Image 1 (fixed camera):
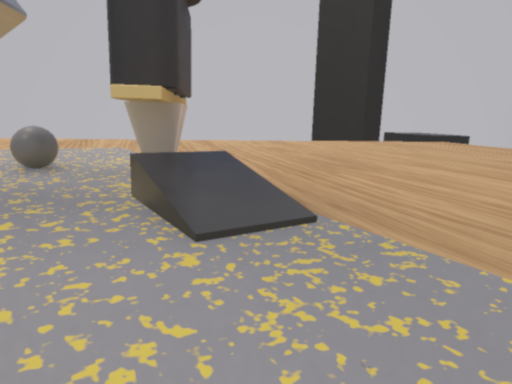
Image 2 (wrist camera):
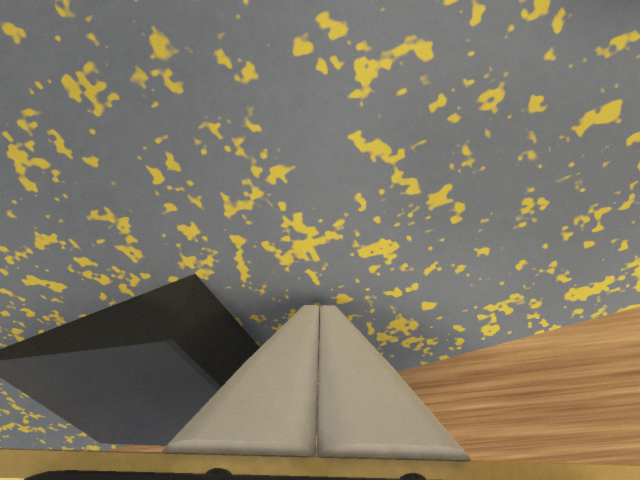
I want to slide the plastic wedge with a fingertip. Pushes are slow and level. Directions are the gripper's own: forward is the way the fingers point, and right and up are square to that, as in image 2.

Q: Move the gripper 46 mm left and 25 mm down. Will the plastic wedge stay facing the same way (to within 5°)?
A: Yes.
